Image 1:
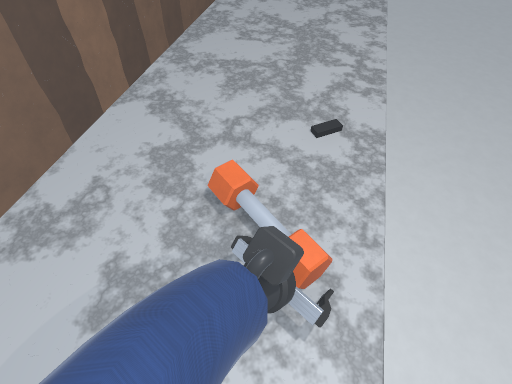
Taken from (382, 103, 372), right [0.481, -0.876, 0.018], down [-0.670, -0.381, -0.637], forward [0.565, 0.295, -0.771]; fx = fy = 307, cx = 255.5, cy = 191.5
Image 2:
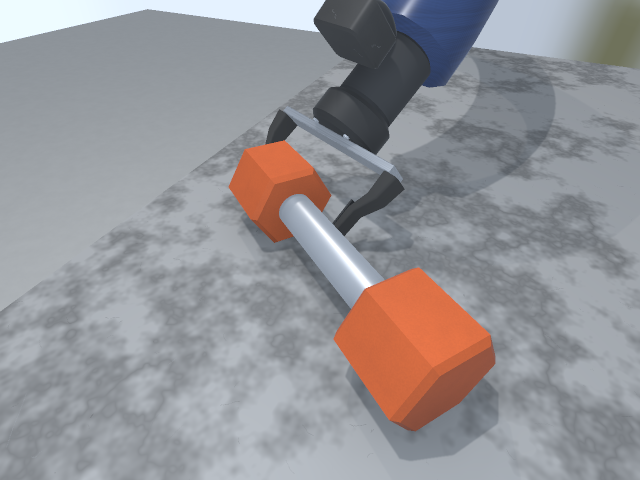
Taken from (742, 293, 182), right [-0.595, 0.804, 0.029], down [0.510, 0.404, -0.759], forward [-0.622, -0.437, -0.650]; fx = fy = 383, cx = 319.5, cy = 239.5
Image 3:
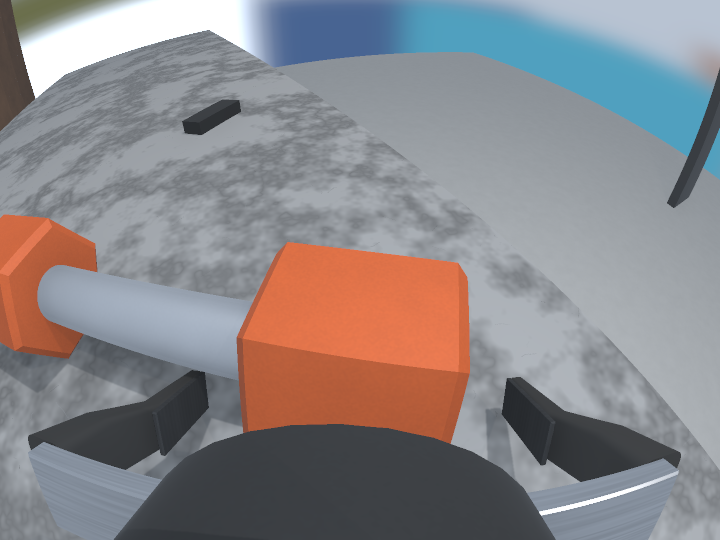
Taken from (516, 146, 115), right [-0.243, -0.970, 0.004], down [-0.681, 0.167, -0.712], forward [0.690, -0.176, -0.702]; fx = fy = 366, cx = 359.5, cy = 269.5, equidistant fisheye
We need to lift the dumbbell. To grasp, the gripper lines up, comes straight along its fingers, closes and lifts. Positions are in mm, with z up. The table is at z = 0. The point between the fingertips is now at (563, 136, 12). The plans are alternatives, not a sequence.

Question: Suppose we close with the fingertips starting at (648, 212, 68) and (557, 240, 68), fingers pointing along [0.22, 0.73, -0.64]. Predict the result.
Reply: The fingers miss it, and close on air.

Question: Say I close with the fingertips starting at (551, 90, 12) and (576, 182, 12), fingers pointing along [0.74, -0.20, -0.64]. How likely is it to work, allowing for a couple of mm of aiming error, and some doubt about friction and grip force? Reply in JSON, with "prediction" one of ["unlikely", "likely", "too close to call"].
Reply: {"prediction": "too close to call"}
